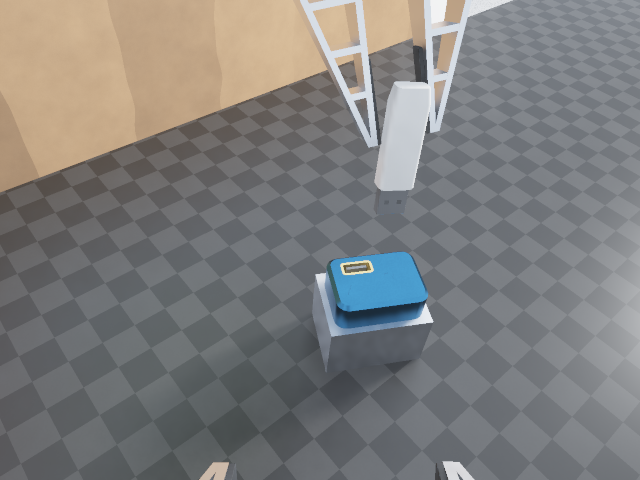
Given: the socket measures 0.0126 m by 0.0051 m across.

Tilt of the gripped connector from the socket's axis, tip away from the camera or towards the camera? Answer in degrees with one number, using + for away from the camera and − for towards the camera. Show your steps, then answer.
If it were straight, the gripped connector would be seen about 47° from end-on
It's seen about 59° from end-on
Its top leans 59 - 47 = 12° away from the camera, so its tip points towards the camera
Answer: -12

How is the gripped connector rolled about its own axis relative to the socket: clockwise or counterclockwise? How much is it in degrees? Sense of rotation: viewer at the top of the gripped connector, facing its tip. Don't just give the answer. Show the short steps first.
Across its tip, its midline runs from (374, 211) to (402, 210)
Matched to the socket, that would run from (374, 211) to (402, 210)
So it's rolled about 0°
Answer: 0 deg

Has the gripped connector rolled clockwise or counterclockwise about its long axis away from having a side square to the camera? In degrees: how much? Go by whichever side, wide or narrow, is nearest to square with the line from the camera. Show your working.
Across its tip, its midline runs from (374, 211) to (402, 210)
Square to the camera, that would run from (374, 208) to (403, 213)
So it's rolled about 24° counterclockwise
Answer: Counterclockwise, 24 deg

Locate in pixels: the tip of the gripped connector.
(388, 211)

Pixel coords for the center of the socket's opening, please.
(356, 267)

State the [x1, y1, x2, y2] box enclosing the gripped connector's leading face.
[373, 207, 404, 214]

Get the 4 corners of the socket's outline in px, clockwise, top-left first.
(342, 265), (368, 262), (371, 270), (345, 273)

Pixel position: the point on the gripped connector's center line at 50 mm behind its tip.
(411, 91)

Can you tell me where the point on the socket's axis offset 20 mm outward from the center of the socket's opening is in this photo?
(362, 238)

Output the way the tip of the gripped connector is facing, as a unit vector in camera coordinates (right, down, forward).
[-0.09, 0.82, 0.57]

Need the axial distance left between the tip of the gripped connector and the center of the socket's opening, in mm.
39.0 mm

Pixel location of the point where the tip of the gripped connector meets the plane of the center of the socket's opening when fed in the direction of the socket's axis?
(375, 272)

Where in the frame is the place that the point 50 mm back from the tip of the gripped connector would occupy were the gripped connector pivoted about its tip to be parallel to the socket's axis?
(411, 105)
